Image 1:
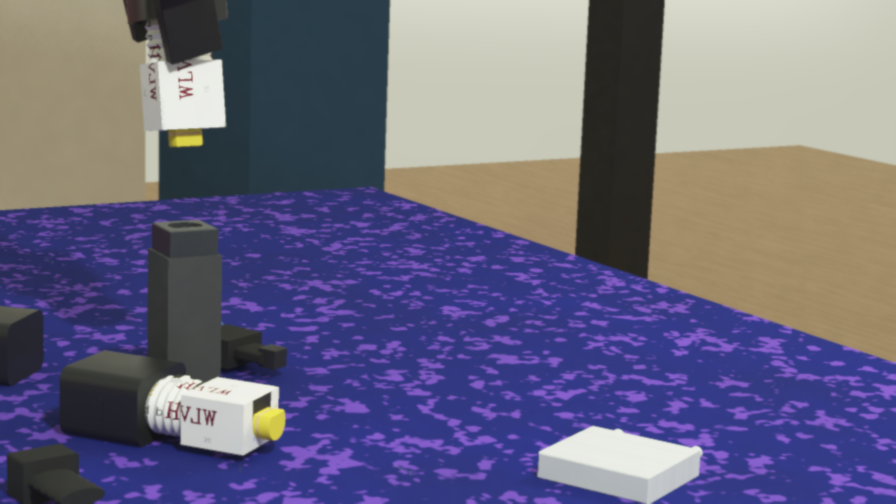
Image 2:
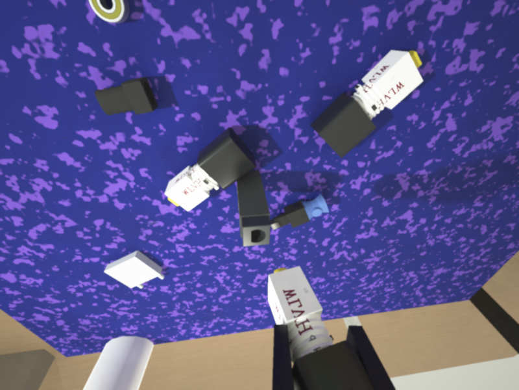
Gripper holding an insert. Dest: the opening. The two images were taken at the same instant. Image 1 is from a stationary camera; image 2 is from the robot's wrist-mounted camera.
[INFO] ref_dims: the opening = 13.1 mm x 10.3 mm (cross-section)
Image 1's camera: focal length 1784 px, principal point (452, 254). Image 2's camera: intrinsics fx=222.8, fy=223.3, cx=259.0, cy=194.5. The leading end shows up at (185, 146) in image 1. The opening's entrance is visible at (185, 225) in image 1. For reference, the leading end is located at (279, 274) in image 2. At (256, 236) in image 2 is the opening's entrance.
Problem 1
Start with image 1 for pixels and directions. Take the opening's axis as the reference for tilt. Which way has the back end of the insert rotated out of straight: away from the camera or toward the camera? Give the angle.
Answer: Away from the camera, 8.9°

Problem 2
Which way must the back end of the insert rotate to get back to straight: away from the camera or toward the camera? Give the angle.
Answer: Toward the camera, 8.9°

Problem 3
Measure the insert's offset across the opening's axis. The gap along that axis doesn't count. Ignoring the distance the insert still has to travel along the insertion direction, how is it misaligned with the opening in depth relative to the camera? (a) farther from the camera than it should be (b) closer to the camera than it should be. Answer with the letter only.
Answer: a

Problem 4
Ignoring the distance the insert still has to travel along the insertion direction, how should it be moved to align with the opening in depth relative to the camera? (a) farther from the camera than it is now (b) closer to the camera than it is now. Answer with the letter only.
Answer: b

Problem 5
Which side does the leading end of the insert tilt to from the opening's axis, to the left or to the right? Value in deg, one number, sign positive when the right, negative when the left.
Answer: 4.2

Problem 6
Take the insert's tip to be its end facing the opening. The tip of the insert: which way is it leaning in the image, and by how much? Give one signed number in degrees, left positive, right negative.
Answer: -4.2°
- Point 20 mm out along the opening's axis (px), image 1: (185, 173)
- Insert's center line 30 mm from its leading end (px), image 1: (180, 66)
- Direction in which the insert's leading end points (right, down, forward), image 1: [0.06, 1.00, 0.06]
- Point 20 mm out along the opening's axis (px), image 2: (260, 259)
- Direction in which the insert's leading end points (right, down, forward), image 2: [-0.29, -0.55, 0.78]
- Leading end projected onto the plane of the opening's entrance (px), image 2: (271, 239)
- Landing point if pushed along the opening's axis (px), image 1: (185, 219)

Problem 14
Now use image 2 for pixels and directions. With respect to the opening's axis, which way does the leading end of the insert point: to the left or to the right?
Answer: Left

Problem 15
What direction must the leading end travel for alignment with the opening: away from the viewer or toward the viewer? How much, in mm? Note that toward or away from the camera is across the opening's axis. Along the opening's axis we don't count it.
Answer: Toward, 5.9 mm

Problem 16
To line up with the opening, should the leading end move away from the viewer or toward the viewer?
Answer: Toward
